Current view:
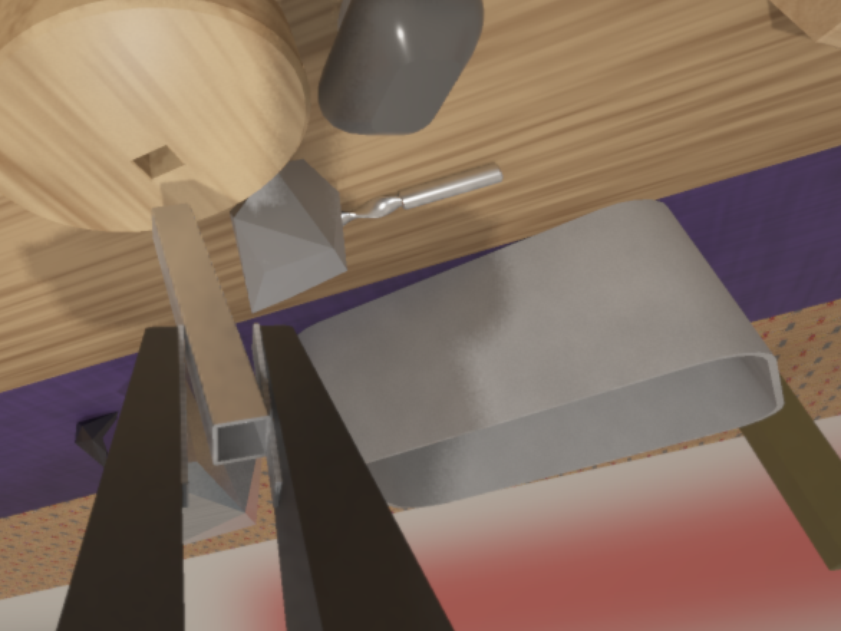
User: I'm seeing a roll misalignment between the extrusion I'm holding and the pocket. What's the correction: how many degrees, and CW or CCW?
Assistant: 30° CCW
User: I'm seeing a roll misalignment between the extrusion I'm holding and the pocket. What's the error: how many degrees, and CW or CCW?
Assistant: 30° CW
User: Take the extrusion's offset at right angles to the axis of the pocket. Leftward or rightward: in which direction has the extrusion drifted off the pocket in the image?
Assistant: Rightward
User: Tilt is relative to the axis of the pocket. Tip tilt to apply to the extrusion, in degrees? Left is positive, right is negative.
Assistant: -6°
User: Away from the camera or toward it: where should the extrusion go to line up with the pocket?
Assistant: Toward it
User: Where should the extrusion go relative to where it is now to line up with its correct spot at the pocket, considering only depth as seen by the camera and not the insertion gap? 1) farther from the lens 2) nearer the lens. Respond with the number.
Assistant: 2
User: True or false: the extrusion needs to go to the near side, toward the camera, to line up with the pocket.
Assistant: True
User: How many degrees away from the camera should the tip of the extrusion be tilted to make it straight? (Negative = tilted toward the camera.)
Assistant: -22°
